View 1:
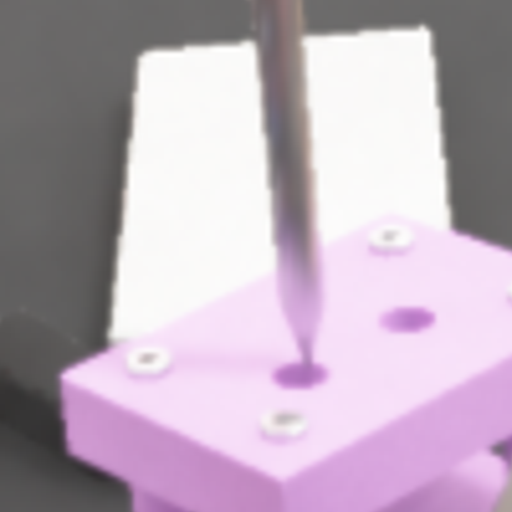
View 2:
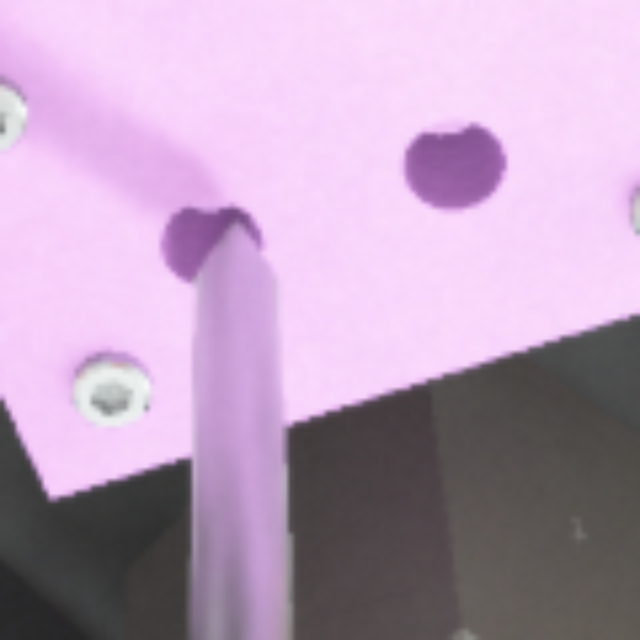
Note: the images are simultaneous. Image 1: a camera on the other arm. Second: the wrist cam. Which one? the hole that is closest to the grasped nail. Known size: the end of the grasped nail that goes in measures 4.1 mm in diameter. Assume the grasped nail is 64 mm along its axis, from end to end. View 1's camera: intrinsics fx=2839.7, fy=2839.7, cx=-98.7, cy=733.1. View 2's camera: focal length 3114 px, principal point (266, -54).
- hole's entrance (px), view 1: (300, 375)
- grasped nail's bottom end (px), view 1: (308, 364)
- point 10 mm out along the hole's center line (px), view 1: (294, 270)
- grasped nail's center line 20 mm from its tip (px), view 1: (288, 147)
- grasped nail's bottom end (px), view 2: (236, 226)
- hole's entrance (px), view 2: (211, 244)
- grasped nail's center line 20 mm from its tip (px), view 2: (238, 446)
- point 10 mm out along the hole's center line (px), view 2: (214, 354)
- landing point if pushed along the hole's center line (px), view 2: (235, 225)
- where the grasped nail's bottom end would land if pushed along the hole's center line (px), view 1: (308, 366)
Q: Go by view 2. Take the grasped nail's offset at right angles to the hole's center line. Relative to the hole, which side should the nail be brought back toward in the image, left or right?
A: Left
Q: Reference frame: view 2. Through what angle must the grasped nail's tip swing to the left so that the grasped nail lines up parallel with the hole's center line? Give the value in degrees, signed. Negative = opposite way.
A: 1
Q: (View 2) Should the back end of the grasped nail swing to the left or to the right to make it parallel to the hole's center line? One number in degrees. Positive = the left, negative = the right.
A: -1
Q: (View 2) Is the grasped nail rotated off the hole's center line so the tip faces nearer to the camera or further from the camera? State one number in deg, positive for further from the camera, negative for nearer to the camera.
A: 2
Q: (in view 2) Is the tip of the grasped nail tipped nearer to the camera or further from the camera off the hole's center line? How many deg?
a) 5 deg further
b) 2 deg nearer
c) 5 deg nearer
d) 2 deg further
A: d
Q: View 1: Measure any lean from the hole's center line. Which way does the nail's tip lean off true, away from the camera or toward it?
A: Toward
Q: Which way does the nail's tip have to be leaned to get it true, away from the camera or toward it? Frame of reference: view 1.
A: Away
